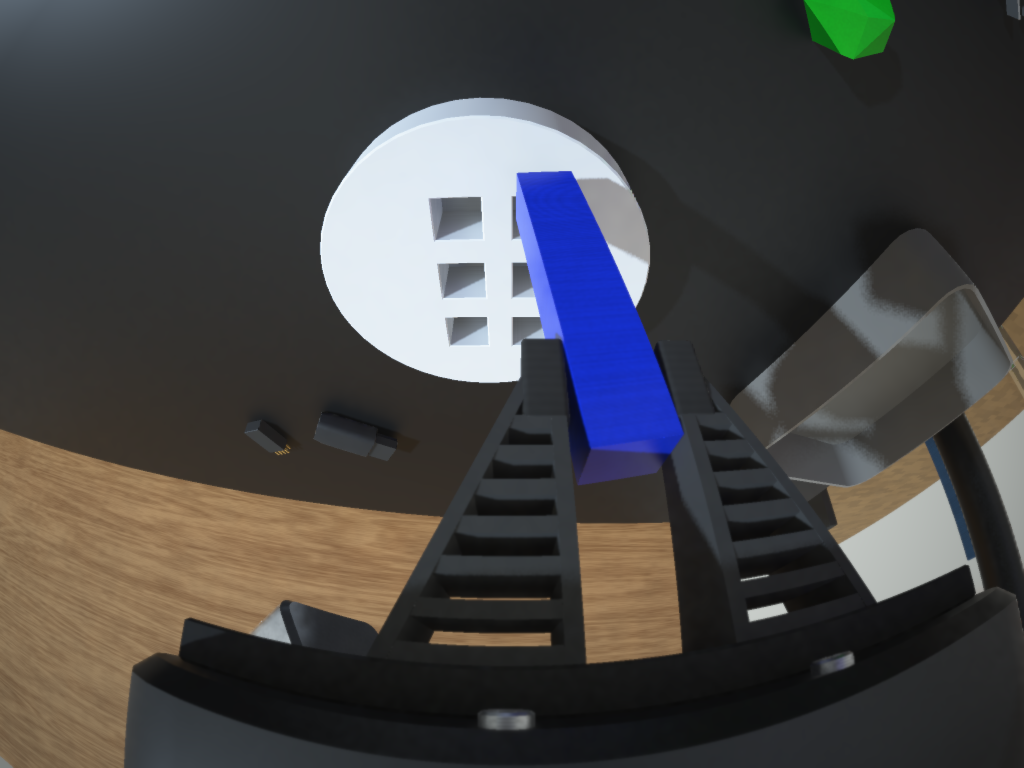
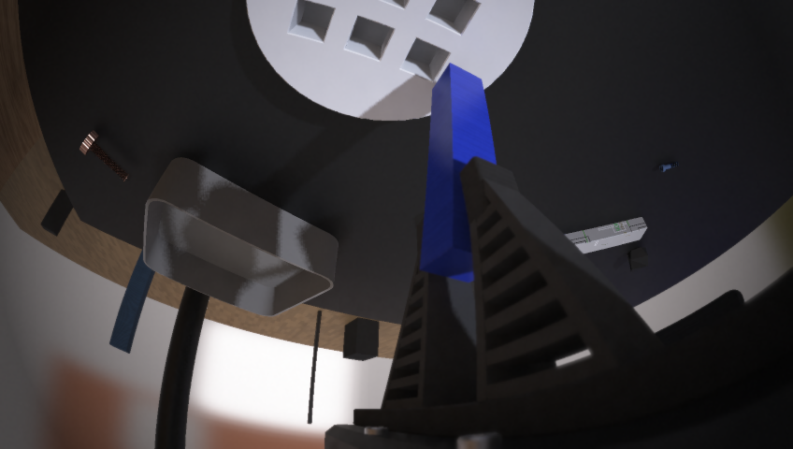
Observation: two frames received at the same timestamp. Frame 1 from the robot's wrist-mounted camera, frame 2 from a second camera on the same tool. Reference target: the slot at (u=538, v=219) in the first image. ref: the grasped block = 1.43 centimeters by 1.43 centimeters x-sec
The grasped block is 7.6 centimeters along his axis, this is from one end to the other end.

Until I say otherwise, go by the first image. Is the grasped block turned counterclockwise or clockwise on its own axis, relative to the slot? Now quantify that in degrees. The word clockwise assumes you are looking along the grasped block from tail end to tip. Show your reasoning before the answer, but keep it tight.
Across its tip, its midline runs from (516, 196) to (569, 193)
Matched to the slot, that would run from (516, 196) to (569, 193)
So it's rolled about 0°
So: 0°
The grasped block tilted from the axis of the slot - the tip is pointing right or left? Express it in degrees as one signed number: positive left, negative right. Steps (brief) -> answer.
Tip at (542, 194)
50 mm back along its center line: (590, 335)
If it were straight, that would be at (557, 323)
The difference has a component of 32.7 px right
At about 5.46 px/mm, that's 32.7 / 5.46 = 6.0 mm
Its tail end leans asin(6.0 / 50) = 7° that way, so its tip points left
So: 7
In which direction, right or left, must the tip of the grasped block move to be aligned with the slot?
left
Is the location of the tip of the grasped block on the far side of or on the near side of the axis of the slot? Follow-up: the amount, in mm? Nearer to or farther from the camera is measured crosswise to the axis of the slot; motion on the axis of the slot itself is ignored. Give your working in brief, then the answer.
The first image: tip at (542, 194), slot at (538, 219)
The second image: tip at (456, 84), slot at (424, 60)
Let g be the gap along the axis, d the offset away from the first image's camera, and s the offset to the right in the first image
s ≈ 2.1 mm
In the first image it looks -6.5 mm out along the axis: 0.51 g + 0.86 d - 0.01 s = -6.5
In the second image it looks 11.3 mm out along the axis: 0.38 g - 0.46 d + 0.81 s = 11.3
Solving: g = 9.4 mm, d = -13.1 mm
So: near side, 13.1 mm
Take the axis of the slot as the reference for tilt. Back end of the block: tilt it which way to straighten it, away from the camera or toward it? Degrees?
Toward the camera, 5°
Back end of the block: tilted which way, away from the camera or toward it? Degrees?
Away from the camera, 5°
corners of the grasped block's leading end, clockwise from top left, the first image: (516, 172), (571, 170), (567, 215), (515, 218)
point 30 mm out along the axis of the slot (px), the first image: (543, 280)
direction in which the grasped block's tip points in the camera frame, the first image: [-0.13, -0.82, 0.56]
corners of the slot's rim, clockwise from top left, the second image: (416, 38), (449, 53), (432, 81), (400, 68)
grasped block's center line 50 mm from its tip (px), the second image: (461, 179)
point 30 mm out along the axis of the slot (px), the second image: (431, 94)
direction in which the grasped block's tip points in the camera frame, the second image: [0.11, -0.83, 0.54]
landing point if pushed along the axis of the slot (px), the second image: (453, 74)
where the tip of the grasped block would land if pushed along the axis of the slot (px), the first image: (541, 179)
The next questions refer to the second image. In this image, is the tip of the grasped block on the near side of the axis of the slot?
no
